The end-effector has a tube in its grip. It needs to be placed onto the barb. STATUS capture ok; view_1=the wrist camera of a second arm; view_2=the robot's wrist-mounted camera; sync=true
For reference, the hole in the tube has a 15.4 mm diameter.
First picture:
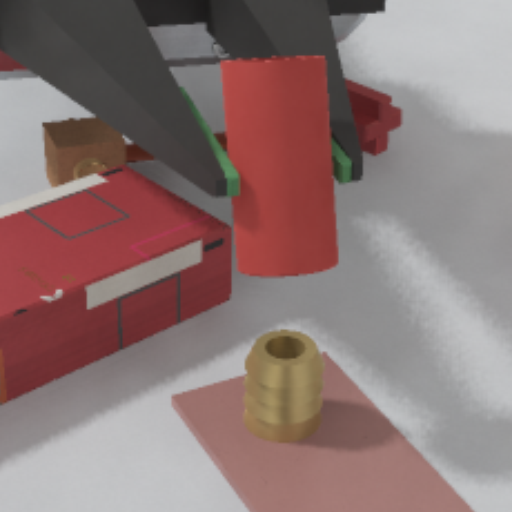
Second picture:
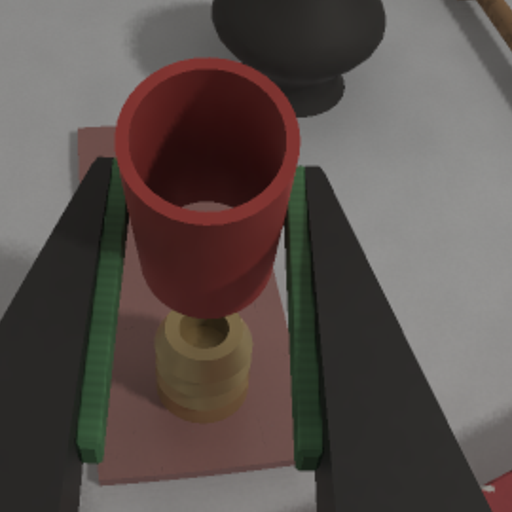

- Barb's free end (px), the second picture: (204, 328)

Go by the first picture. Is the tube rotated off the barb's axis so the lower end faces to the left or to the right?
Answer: Right

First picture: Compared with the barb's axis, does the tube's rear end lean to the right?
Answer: No
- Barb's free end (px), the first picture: (285, 347)
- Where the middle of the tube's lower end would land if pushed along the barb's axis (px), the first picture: (285, 347)
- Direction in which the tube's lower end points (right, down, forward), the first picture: [0.05, 0.98, 0.20]
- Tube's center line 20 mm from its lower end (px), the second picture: (207, 200)
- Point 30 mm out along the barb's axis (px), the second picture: (209, 191)
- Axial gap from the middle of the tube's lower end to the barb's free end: 17.6 mm
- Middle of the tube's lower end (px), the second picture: (206, 254)
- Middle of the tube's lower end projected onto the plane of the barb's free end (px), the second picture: (204, 328)
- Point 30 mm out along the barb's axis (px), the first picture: (290, 206)
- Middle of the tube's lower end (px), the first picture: (288, 266)

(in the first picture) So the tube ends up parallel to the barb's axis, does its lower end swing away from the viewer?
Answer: Yes

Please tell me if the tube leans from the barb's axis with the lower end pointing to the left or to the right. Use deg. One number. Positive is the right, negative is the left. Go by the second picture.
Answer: 1

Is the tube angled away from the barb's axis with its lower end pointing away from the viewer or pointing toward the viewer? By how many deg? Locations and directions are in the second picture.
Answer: 21° away

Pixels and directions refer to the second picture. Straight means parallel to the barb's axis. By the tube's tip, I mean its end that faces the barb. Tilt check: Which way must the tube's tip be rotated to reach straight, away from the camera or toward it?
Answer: The tip must be rotated 21° toward the camera.
